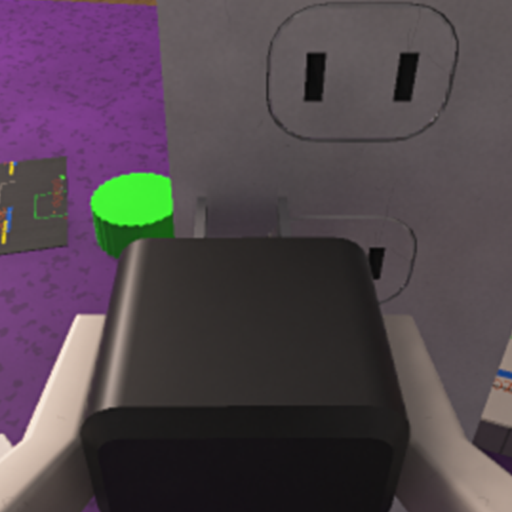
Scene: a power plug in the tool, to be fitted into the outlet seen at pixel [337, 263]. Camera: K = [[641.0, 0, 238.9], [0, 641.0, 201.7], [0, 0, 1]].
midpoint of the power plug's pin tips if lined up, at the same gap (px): (338, 264)
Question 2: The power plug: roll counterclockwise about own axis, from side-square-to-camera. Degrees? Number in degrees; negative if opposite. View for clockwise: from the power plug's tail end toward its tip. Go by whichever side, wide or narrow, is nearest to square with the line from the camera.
-1
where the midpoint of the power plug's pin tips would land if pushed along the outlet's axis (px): (242, 211)
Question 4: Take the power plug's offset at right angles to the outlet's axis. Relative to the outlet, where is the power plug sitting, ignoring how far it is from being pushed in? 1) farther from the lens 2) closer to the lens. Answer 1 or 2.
2
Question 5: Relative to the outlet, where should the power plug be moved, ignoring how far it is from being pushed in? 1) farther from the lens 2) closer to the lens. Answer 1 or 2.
1
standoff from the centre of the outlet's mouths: 0.2 mm
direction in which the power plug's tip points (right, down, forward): [0.00, -0.59, 0.81]
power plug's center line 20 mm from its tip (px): (243, 300)
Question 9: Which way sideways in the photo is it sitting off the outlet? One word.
left
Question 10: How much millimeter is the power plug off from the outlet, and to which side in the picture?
14.9 mm to the left
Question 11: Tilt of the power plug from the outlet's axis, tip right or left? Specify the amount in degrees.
0 deg
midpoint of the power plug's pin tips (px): (242, 211)
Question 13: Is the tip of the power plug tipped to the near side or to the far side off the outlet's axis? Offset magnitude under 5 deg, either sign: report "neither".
neither
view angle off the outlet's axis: 42 deg
